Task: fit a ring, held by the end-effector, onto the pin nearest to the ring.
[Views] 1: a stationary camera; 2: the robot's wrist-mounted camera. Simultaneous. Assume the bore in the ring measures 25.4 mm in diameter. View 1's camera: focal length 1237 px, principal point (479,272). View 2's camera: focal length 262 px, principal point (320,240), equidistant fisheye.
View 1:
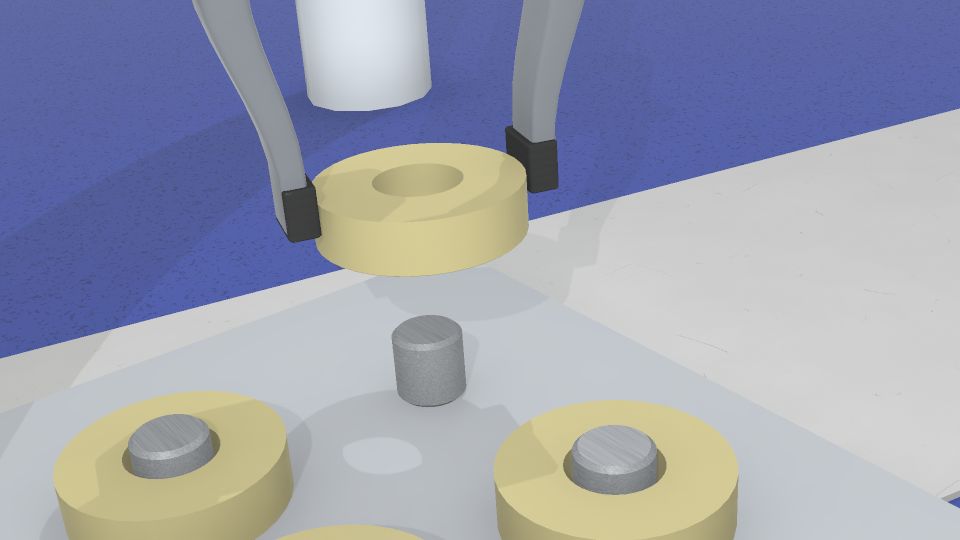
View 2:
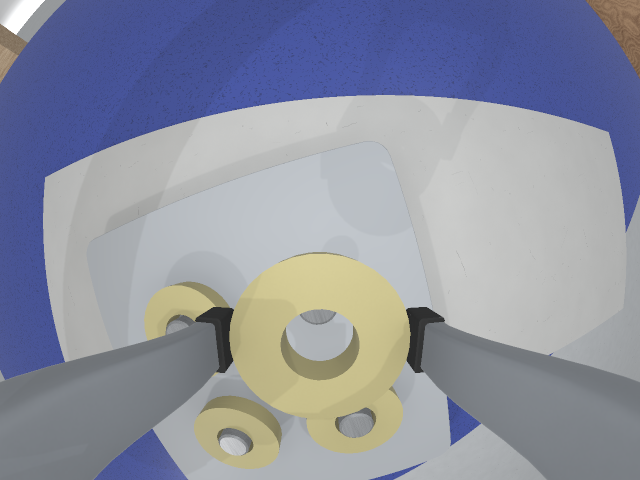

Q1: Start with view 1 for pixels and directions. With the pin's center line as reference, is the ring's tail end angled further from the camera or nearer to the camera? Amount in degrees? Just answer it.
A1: 0 deg
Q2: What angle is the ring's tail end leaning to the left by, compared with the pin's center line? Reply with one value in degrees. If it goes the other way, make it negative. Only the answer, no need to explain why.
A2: 0
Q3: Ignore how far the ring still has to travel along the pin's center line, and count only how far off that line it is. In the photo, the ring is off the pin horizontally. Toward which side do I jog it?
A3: The left side
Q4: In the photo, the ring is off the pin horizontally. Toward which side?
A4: The right side
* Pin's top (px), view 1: (426,329)
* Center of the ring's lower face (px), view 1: (422,231)
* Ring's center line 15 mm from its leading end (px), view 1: (417,181)
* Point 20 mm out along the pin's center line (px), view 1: (420,267)
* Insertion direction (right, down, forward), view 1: [0.06, 0.90, 0.43]
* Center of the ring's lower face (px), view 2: (319,331)
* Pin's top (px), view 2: (317,305)
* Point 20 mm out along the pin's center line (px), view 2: (317,317)
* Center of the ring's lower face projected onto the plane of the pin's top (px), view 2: (319,309)
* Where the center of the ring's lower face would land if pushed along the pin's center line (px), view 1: (431,331)
